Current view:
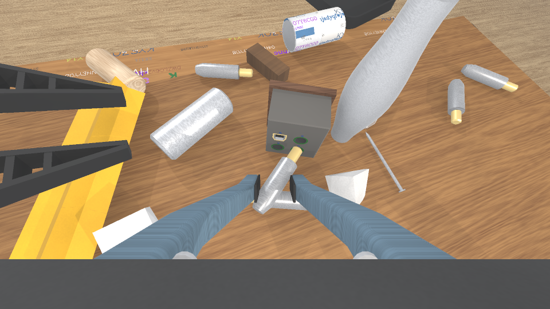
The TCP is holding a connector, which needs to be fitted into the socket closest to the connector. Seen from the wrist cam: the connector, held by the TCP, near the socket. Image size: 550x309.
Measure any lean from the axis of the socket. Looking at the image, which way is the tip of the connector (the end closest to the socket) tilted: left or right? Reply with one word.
right
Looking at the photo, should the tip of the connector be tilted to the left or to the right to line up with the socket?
To the left.
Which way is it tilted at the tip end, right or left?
right
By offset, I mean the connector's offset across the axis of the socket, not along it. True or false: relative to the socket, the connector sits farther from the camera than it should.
True
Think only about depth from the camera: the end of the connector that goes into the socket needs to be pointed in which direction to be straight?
Toward the camera
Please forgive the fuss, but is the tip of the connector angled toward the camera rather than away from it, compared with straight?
No
